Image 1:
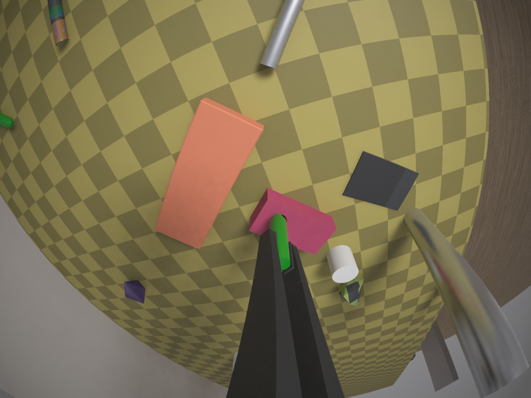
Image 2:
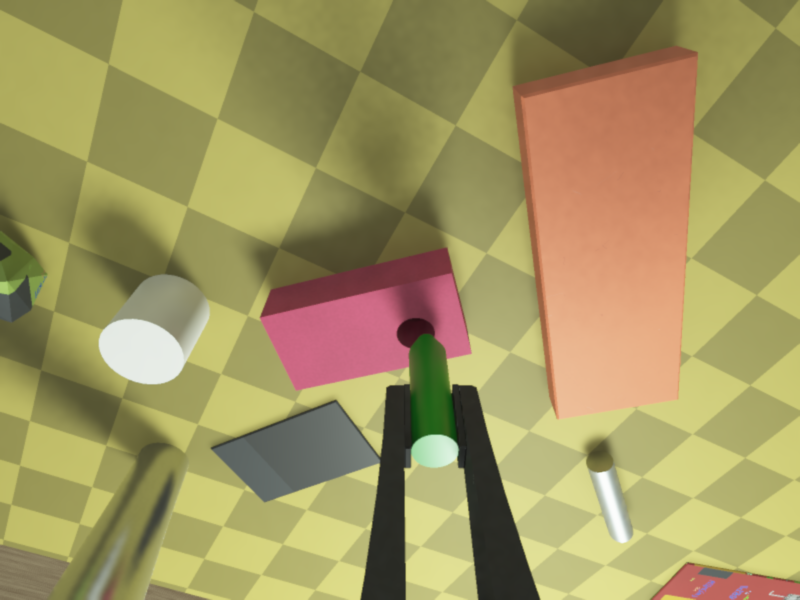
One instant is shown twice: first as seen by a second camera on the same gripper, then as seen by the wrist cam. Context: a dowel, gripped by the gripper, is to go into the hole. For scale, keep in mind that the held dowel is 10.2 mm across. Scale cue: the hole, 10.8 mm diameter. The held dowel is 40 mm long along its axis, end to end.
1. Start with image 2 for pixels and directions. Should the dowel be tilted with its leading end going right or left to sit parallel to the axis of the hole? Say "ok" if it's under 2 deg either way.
ok
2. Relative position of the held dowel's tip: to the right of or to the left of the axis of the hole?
Right
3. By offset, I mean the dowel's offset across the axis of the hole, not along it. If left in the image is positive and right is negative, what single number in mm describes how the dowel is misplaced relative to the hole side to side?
-2.9 mm
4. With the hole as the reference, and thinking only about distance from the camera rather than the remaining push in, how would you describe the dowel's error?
Further from the camera than the target
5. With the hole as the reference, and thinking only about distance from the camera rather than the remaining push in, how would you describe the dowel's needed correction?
Closer to the camera
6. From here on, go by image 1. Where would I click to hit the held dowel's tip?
(277, 216)
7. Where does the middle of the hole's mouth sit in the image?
(278, 220)
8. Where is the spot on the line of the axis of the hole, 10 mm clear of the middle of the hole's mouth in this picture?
(279, 230)
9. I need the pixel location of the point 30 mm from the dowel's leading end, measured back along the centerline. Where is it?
(279, 249)
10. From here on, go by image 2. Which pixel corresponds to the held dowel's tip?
(426, 340)
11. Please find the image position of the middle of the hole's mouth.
(415, 333)
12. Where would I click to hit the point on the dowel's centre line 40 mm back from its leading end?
(434, 451)
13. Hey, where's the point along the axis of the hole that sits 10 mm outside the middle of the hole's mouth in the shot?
(416, 356)
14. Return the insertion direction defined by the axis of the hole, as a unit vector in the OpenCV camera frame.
[0.00, -0.54, 0.84]
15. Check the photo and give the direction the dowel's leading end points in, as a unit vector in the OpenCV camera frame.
[0.00, -0.53, 0.85]
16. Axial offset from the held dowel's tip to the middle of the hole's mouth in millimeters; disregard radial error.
0.2 mm
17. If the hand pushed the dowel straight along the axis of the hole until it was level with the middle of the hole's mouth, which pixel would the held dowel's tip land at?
(426, 340)
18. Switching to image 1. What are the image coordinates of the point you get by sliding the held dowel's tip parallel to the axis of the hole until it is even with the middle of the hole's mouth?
(277, 216)
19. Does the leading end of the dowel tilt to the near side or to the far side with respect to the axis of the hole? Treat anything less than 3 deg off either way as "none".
none
